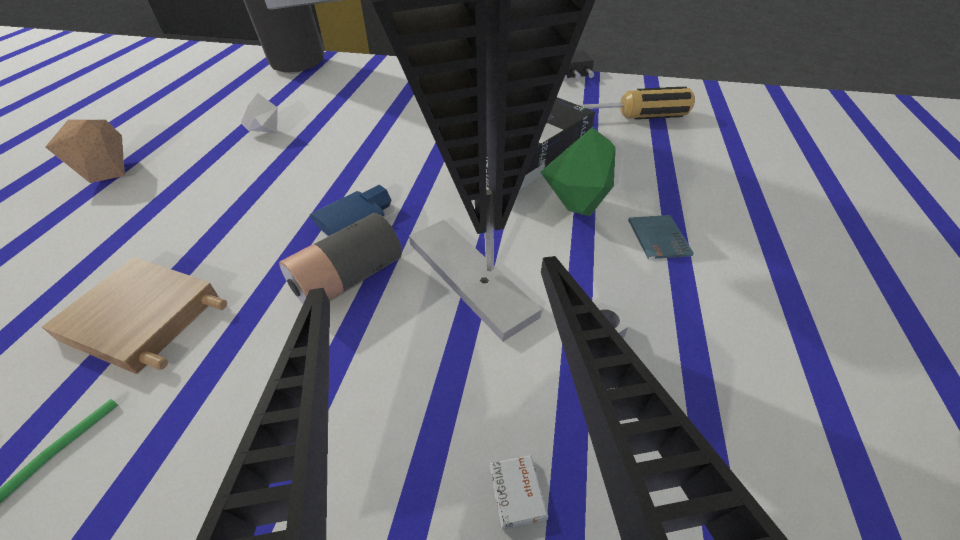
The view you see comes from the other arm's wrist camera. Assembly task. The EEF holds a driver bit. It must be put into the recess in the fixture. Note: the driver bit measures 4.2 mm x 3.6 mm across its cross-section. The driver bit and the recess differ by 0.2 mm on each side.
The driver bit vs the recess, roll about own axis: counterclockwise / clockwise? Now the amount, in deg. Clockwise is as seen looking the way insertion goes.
Hard to tell from this view: probably between 50° clockwise and 13° clockwise. A closer look or another angle would help.

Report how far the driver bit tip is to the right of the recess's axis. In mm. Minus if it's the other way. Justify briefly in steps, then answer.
Tip at (490, 268), recess at (484, 280)
Gap along the axis ≈ 3.2 mm
Pushed straight in, it lands at (489, 273)
Its miss has a component of 5.2 px right
Scale that way ≈ 2.09 px/mm
Offset = 5.2 / 2.09 = 2.5 mm
So: 2.5

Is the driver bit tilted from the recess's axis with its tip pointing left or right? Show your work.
Tip at (490, 268)
30 mm back along its center line: (488, 223)
If it were straight, that would be at (491, 219)
The difference has a component of 2.1 px left
At about 2.34 px/mm, that's 2.1 / 2.34 = 0.9 mm
Its back end leans asin(0.9 / 30) = 2° that way, so its tip points right
So: right

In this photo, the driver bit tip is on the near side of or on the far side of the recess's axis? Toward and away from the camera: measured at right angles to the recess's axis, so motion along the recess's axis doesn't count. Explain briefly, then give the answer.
Tip at (490, 268), recess at (484, 280)
Gap along the axis ≈ 3.2 mm
Pushed straight in, it lands at (489, 273)
Its miss has a component of 6.8 px to the far side
Scale that way ≈ 1.51 px/mm
Offset = 6.8 / 1.51 = 4.5 mm
So: far side

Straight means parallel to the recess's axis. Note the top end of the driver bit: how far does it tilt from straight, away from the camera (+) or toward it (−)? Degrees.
-5°

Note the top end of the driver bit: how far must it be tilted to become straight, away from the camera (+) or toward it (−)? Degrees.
5°
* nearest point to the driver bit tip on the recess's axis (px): (484, 275)
